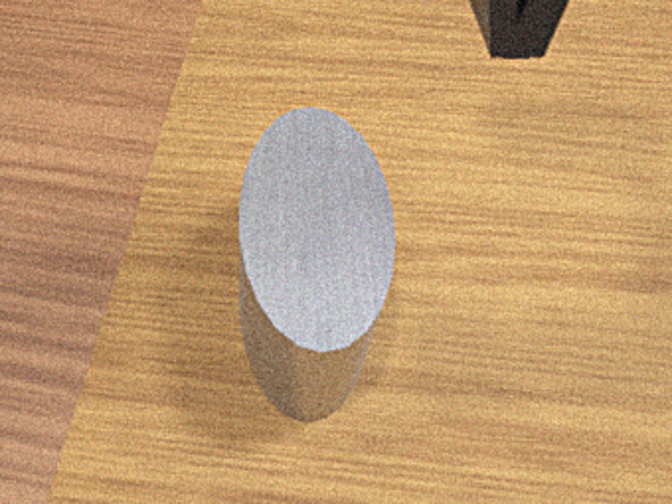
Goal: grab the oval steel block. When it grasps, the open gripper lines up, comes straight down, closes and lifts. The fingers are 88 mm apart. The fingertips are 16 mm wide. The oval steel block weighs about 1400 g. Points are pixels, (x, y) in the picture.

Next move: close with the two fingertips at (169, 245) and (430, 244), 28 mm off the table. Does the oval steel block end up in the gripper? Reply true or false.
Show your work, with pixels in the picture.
Way in: clear.
The fingers overlap it by 17 mm from their tips.
Width at the pads: 48 mm
Once gripped, the pads press on it head-on.
Weight: about 1400 g
Center of mass: (309, 253), 1 mm horizontally from the middle of where it's gripped
The pads can hold that.
Answer: true
